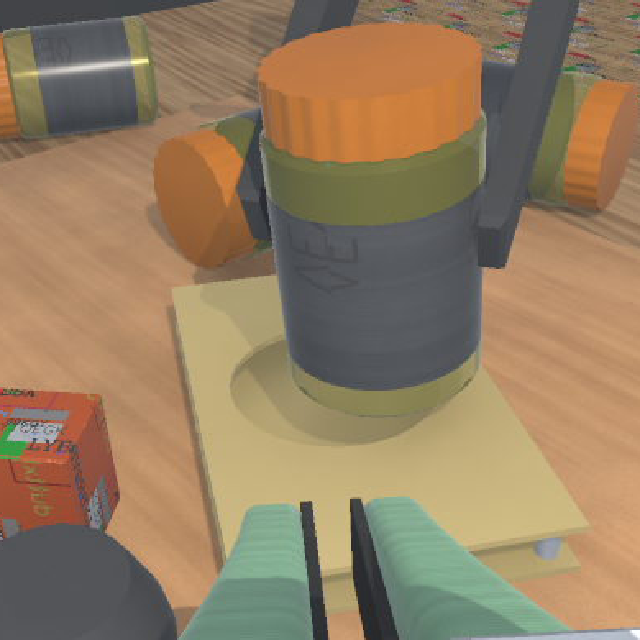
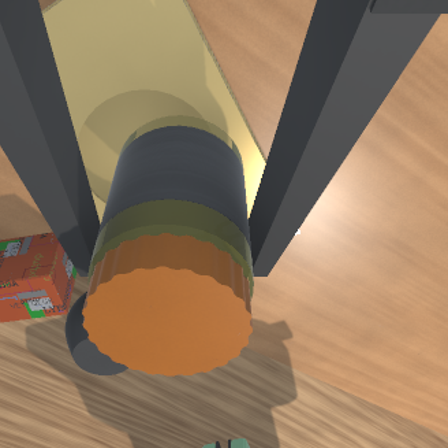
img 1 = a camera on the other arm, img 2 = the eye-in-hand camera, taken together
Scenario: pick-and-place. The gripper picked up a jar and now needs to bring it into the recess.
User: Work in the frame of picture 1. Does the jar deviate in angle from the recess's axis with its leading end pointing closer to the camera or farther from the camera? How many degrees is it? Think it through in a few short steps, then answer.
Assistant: If it were straight, the jar would be seen about 56° from end-on
It's seen about 54° from end-on
Its back end leans 56 - 54 = 2° closer to the camera, so its leading end points farther from the camera
So: Farther, 2°
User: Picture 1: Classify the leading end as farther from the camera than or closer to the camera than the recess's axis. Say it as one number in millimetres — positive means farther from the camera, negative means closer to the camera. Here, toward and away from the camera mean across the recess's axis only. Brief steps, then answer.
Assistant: Picture 1: leading end at x=384, y=362, recess at x=334, y=381
Picture 2: leading end at x=180, y=171, recess at x=146, y=159
Let g be the gap along the axis, d the offset away from picture 1's camera, and s the offset to the right in picture 1
s ≈ 12.4 mm
In picture 1 it looks 4.5 mm out along the axis: 0.82 g + 0.57 d - 0.02 s = 4.5
In picture 2 it looks 3.3 mm out along the axis: 0.47 g - 0.83 d - 0.3 s = 3.3
Solving: g = 8.4 mm, d = -3.7 mm
So: -3.7
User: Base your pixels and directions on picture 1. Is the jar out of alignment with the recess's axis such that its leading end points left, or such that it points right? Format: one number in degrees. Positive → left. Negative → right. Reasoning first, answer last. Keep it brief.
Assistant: Leading end at x=384, y=362
50 mm back along its center line: x=373, y=175
If it were straight, that would be at x=391, y=170
The difference has a component of 18.1 px left
At about 4.66 px/mm, that's 18.1 / 4.66 = 3.9 mm
Its back end leans asin(3.9 / 50) = 4° that way, so its leading end points right
So: -4
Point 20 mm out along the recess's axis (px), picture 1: x=334, y=314
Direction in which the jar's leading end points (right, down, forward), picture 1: [0.12, 0.77, 0.62]
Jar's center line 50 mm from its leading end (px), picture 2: x=172, y=262
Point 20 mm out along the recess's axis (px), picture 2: x=144, y=185
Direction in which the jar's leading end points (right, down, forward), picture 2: [0.06, -0.68, 0.73]
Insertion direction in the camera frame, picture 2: [0.00, -0.64, 0.77]
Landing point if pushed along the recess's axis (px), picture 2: x=179, y=160
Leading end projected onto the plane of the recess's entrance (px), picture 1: x=382, y=390
